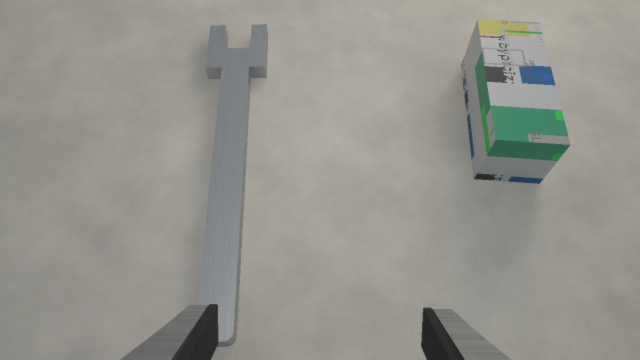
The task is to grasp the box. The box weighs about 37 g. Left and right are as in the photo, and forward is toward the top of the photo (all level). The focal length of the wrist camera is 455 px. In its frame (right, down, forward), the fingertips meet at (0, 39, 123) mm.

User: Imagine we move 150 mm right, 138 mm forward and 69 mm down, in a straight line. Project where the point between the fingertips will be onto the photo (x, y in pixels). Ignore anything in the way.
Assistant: (586, 106)

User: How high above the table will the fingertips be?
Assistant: 36 mm

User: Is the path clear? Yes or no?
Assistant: No
